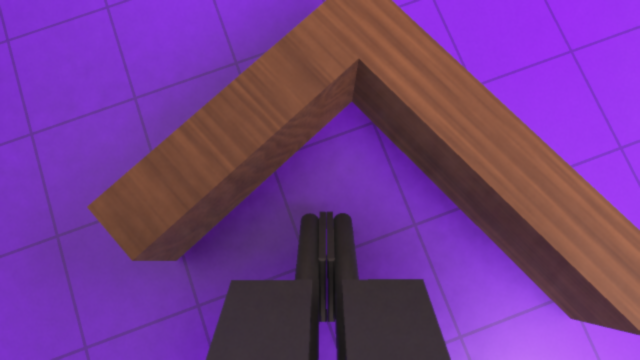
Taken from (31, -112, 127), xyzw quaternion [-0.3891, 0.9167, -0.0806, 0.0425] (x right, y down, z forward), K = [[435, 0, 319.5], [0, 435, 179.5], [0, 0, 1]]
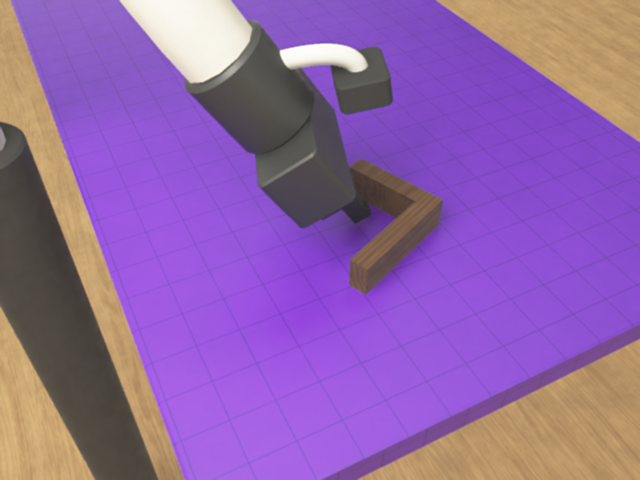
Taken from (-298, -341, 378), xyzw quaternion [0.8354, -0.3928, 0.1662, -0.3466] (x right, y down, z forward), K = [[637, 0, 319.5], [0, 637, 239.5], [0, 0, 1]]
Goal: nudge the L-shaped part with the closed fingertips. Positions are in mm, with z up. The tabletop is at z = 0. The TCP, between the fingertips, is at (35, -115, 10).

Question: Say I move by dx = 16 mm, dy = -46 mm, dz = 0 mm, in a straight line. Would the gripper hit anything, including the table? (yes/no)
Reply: yes

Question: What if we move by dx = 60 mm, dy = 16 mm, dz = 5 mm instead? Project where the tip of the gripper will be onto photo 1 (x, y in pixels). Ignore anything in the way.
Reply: (130, 118)
